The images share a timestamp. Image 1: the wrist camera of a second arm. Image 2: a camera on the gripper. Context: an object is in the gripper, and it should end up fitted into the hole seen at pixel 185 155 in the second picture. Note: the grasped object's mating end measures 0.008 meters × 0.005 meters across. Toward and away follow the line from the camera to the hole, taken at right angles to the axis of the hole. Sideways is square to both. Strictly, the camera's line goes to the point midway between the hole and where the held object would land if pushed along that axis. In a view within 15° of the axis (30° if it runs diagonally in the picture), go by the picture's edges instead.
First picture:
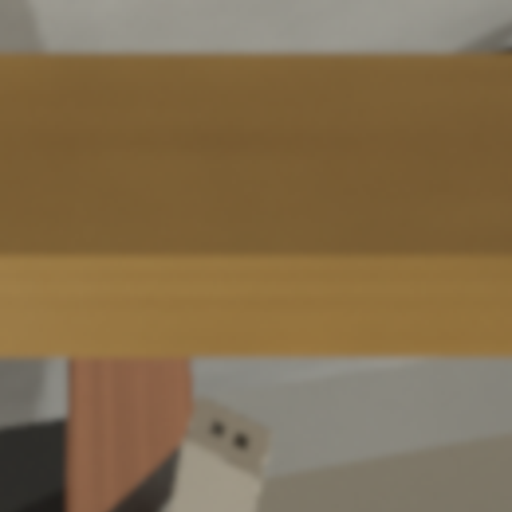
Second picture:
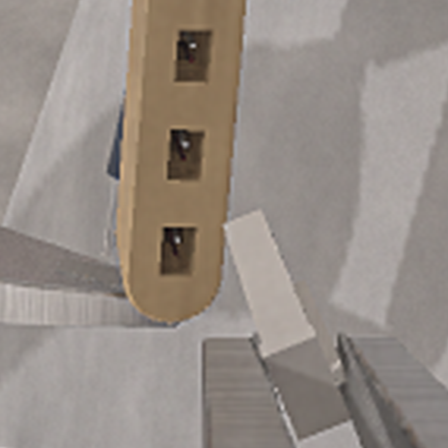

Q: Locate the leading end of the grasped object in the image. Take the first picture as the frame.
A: (229, 434)

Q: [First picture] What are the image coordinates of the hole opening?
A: (217, 252)

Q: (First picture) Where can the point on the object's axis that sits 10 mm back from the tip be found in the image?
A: (220, 479)

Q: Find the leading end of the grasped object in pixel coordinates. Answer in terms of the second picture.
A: (253, 243)

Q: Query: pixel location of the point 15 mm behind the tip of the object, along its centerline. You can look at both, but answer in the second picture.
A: (278, 310)

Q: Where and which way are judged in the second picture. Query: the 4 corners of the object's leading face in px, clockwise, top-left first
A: (222, 223), (260, 207), (284, 264), (246, 279)

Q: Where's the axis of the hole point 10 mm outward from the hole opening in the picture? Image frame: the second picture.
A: (195, 181)

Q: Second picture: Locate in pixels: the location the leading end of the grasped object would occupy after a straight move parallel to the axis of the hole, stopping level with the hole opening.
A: (200, 123)

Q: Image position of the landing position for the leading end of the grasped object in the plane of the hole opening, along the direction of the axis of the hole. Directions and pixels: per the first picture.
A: (280, 229)

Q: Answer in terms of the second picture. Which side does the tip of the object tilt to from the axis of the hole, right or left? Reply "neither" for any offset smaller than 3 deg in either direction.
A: neither

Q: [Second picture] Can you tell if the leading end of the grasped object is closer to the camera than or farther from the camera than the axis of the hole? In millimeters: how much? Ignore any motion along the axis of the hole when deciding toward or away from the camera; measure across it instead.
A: 4.1 mm closer

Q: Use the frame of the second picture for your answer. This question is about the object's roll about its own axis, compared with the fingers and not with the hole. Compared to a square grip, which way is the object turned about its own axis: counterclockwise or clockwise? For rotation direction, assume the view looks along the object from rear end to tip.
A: counterclockwise

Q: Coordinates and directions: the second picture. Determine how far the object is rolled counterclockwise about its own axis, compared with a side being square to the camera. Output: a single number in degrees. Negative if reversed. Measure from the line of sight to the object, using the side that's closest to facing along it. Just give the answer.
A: +3

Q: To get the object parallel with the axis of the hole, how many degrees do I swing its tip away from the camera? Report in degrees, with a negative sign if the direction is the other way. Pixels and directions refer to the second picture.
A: -1

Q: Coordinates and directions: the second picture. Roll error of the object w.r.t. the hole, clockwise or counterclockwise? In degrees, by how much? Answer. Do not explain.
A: 27 deg counterclockwise

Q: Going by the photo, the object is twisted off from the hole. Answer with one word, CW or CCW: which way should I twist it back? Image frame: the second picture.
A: CW
